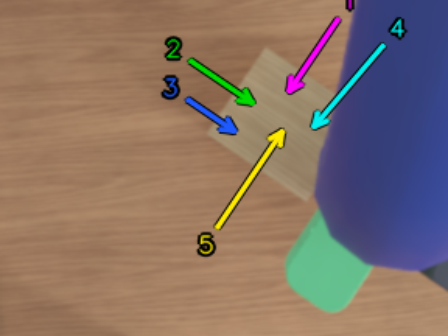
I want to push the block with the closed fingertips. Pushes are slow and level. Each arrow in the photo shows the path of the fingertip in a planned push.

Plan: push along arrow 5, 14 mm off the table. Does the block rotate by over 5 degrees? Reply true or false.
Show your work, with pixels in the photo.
The push goes from [217, 227] to [282, 131].
In the photo, it goes mostly up.
The center of mass is at [285, 125].
The push's line passes through the center of mass.
Pushing up, through the center of mass, slides it with almost no turn.
Answer: false
